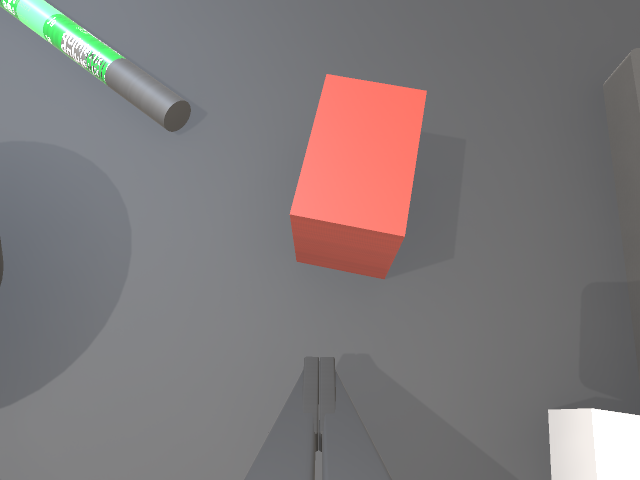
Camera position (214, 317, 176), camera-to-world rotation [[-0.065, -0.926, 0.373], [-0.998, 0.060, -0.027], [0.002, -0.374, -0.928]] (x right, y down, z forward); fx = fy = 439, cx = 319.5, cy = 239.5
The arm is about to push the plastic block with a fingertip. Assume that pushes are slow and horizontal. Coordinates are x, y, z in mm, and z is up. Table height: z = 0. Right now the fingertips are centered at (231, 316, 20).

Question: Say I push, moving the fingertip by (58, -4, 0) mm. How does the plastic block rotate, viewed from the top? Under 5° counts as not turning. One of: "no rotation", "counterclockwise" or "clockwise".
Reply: clockwise

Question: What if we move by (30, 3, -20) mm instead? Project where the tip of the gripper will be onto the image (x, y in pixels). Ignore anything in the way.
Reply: (308, 294)

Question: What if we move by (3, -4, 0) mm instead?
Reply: (328, 354)
